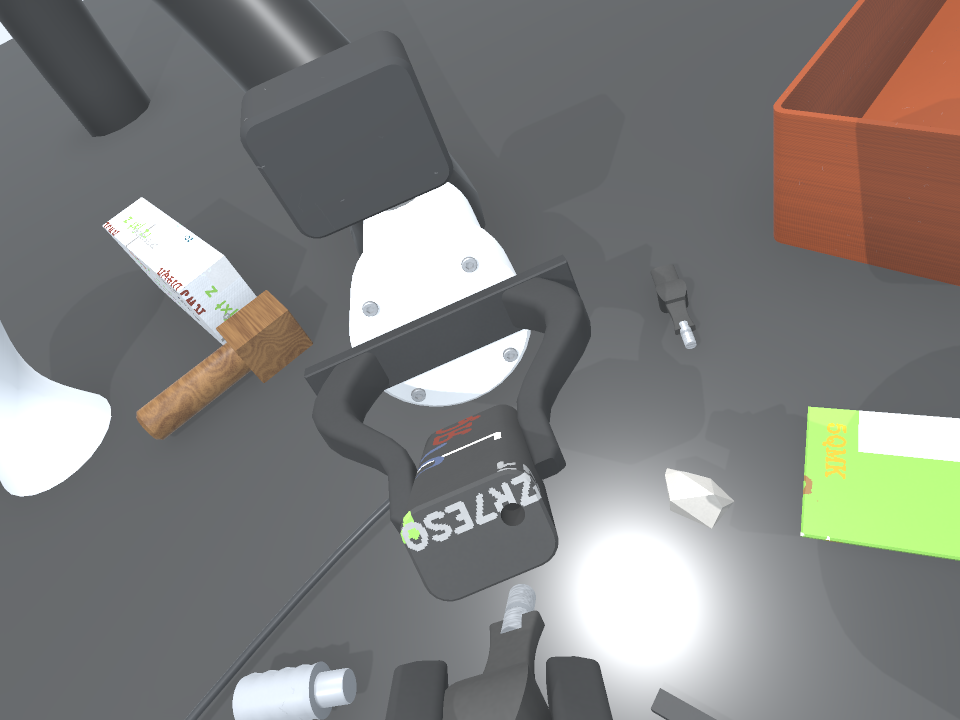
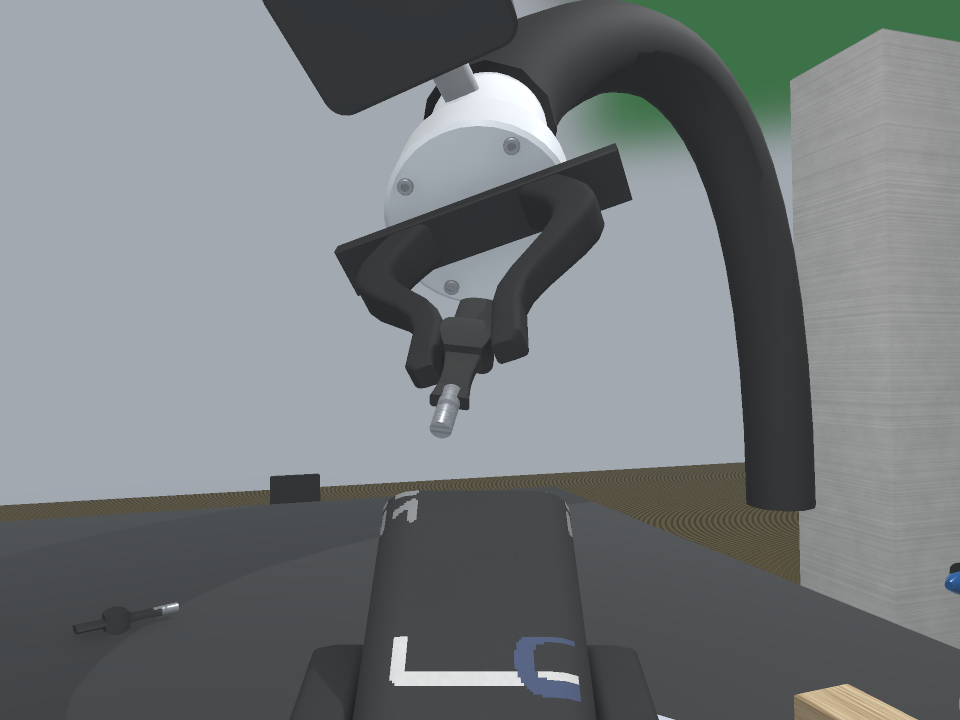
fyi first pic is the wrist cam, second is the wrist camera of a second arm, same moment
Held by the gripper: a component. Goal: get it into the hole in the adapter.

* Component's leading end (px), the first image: (522, 595)
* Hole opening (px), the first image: (512, 514)
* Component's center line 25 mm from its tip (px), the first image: (502, 708)
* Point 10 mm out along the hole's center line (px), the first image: (515, 535)
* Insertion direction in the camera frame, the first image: [0.00, -0.15, 0.99]
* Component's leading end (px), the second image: (440, 430)
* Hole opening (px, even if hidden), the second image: (426, 525)
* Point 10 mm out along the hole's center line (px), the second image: (429, 477)
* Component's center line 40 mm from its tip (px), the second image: (477, 313)
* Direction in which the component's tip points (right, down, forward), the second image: [-0.16, 0.59, -0.79]
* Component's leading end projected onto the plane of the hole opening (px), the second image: (432, 539)
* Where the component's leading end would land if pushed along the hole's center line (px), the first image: (515, 531)
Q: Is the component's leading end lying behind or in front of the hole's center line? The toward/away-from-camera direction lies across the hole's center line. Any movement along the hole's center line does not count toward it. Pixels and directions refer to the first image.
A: Behind
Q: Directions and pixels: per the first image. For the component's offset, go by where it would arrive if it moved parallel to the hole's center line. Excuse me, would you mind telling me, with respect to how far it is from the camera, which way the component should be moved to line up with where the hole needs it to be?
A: Nearer the camera
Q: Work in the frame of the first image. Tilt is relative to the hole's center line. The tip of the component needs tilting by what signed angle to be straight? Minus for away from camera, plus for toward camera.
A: -3°
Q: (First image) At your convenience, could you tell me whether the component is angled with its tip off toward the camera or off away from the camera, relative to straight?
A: Toward
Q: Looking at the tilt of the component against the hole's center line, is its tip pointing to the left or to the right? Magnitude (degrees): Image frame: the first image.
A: Right, 9 deg
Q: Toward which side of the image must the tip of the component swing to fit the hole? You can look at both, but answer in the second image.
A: Right
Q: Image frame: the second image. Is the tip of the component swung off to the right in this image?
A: No.
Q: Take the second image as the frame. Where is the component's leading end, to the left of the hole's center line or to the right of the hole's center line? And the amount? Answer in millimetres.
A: Right, 1.2 mm
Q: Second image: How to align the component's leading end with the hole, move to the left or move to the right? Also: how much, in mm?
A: Left, 1.2 mm
